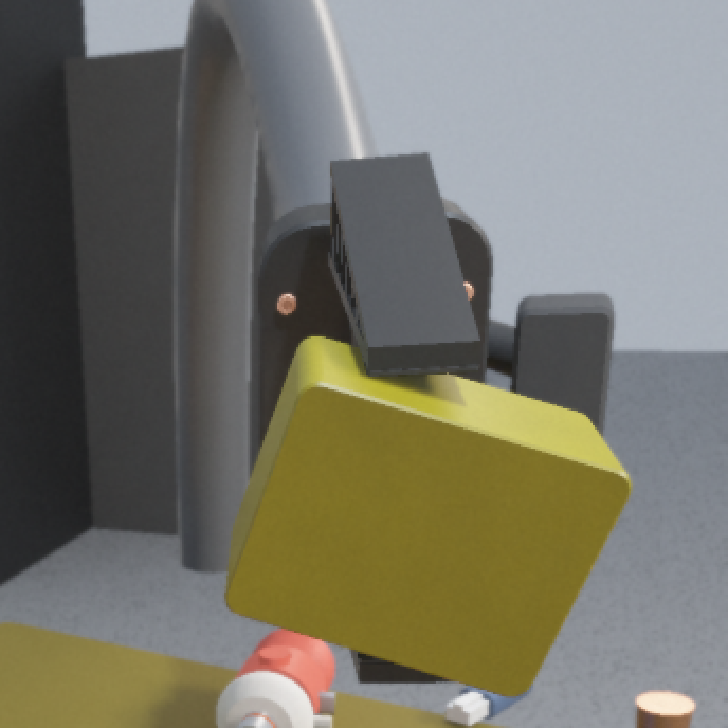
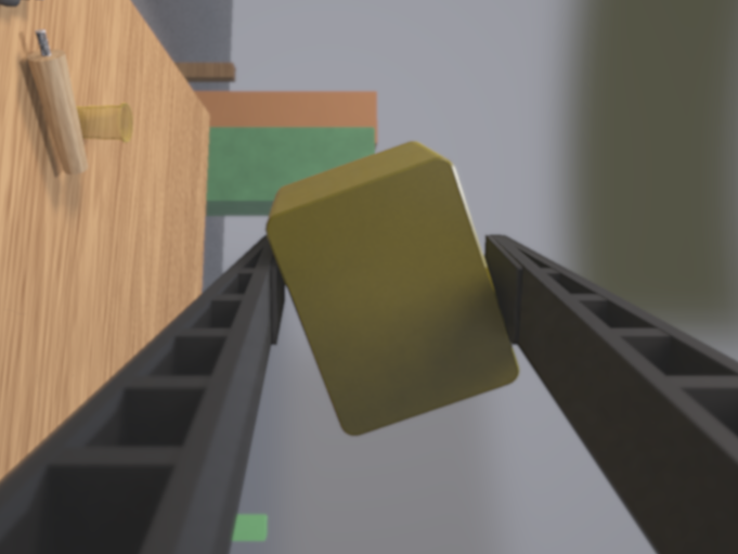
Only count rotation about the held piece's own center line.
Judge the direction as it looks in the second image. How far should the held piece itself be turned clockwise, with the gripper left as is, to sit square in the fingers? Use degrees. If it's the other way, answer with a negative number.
20
